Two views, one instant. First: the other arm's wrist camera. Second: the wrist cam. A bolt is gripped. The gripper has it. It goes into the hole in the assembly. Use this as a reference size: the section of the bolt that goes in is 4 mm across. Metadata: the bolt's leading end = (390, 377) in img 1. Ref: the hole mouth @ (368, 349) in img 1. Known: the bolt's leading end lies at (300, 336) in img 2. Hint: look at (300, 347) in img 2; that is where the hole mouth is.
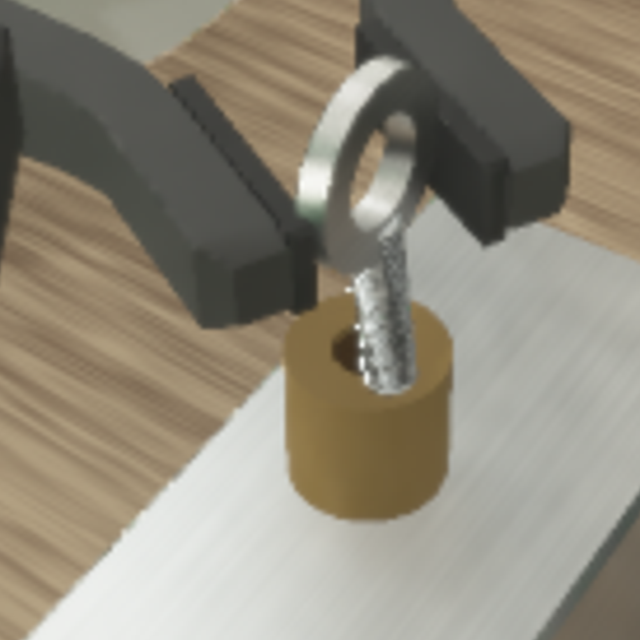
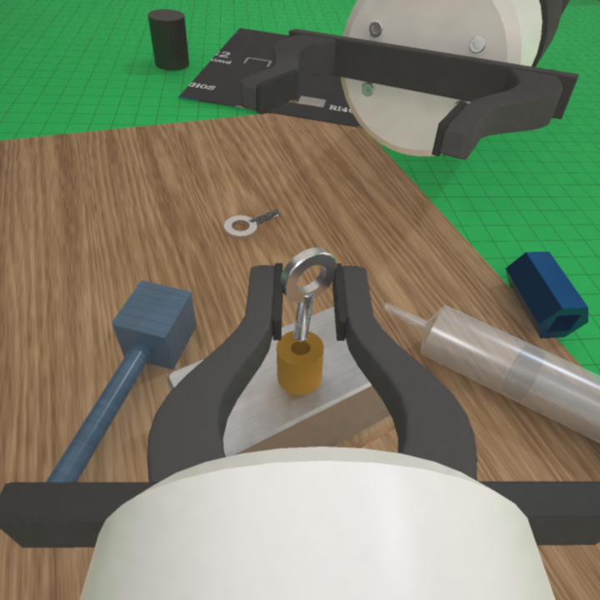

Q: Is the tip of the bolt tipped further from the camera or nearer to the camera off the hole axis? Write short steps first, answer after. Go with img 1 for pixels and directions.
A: If it were straight, the bolt would be seen about 45° from end-on
It's seen about 42° from end-on
Its tail end leans 45 - 42 = 3° nearer to the camera, so its tip points further from the camera
So: further

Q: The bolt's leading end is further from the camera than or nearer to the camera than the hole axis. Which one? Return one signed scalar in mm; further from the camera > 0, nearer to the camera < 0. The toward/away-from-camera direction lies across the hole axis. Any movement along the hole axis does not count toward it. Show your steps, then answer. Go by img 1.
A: Img 1: tip at (390, 377), hole at (368, 349)
Img 2: tip at (300, 336), hole at (300, 347)
Let g be the gap along the axis, d the offset away from img 1's camera, and s the offset to the right in img 1
s ≈ 1.7 mm
In img 1 it looks -2.1 mm out along the axis: 0.71 g + 0.7 d = -2.1
In img 2 it looks 2.9 mm out along the axis: 0.67 g - 0.66 d + 0.34 s = 2.9
Solving: g = 0.3 mm, d = -3.3 mm
So: -3.3

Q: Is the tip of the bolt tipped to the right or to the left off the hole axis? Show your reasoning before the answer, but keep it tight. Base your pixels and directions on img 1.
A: Tip at (390, 377)
20 mm back along its center line: (370, 179)
If it were straight, that would be at (393, 171)
The difference has a component of 23.5 px to the left
At about 14.75 px/mm, that's 23.5 / 14.75 = 1.6 mm
Its tail end leans asin(1.6 / 20) = 5° that way, so its tip points to the right
So: right
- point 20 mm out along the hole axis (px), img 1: (369, 144)
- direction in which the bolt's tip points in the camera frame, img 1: [0.05, 0.72, 0.69]
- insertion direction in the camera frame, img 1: [-0.03, 0.75, 0.66]
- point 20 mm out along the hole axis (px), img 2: (301, 290)
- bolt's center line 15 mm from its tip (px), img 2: (306, 295)
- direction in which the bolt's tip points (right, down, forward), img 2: [-0.11, 0.74, 0.66]
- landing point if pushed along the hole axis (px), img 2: (300, 337)
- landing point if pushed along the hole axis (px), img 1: (390, 380)
